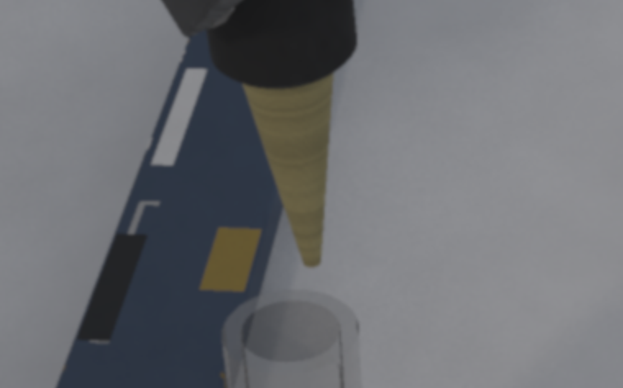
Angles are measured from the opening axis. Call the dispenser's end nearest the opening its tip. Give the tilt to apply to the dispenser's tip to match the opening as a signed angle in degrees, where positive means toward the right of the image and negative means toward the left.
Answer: -2°
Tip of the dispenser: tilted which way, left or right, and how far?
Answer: 2° to the right
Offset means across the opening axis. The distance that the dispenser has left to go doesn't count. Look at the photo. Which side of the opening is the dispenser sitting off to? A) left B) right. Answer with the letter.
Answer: B
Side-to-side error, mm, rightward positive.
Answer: 3 mm
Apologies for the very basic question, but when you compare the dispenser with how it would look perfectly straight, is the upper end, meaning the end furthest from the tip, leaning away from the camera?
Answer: No
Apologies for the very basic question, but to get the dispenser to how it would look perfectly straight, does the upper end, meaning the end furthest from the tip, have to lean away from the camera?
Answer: Yes
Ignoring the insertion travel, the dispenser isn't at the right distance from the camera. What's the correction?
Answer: Bring it closer to the camera.
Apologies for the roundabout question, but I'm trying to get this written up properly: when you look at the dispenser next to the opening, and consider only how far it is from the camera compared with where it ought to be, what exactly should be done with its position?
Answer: Move it closer to the camera
